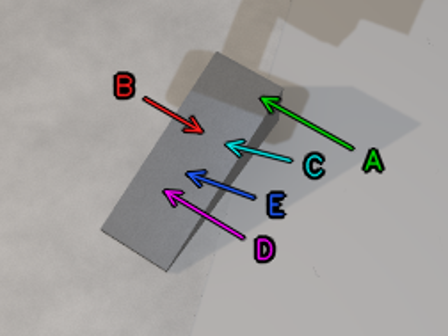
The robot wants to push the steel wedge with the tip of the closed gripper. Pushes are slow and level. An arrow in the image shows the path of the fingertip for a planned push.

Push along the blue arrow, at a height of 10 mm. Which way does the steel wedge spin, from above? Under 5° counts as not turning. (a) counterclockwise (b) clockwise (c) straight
b
